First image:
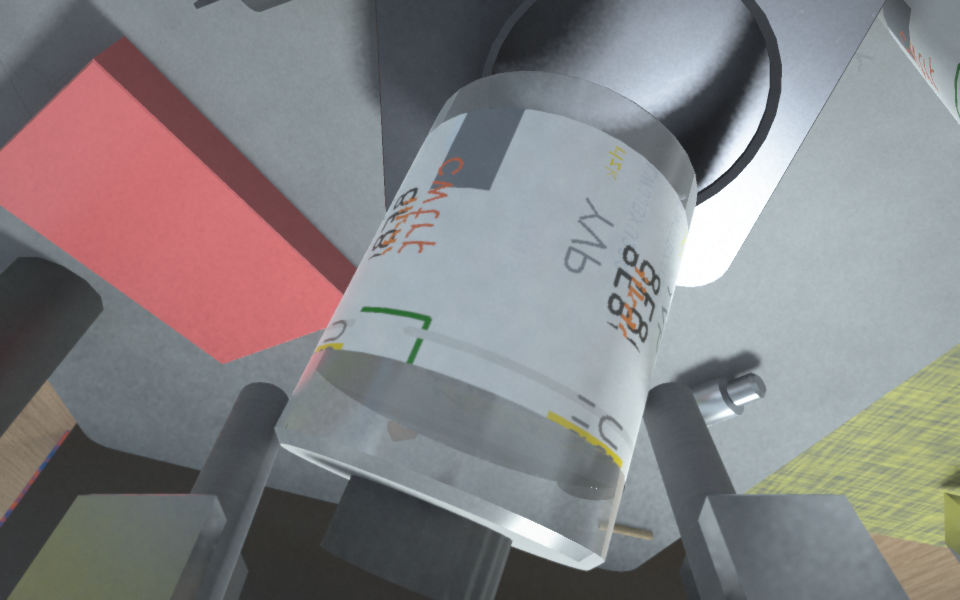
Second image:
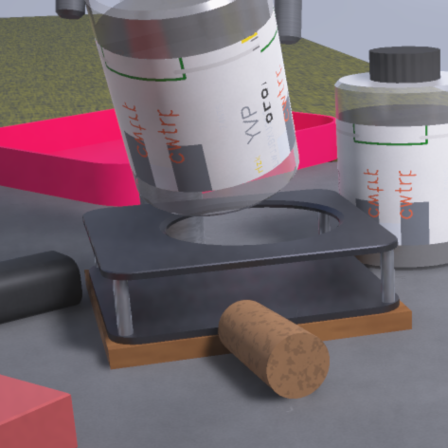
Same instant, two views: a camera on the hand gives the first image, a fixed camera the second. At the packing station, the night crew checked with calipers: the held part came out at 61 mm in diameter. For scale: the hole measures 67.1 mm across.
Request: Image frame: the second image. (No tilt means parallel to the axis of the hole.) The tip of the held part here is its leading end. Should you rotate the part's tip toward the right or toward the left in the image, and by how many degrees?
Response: Toward the left, 7°
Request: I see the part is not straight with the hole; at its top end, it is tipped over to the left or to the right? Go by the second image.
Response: It is tipped to the left.
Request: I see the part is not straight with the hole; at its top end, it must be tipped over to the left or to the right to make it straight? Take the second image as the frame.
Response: It must be tipped to the right.
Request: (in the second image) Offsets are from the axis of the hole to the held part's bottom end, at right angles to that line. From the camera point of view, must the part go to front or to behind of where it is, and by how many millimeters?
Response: To behind, 8 mm
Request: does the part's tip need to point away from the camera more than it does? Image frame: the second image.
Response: no
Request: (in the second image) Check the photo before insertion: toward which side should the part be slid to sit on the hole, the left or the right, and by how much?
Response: The right, 11 mm
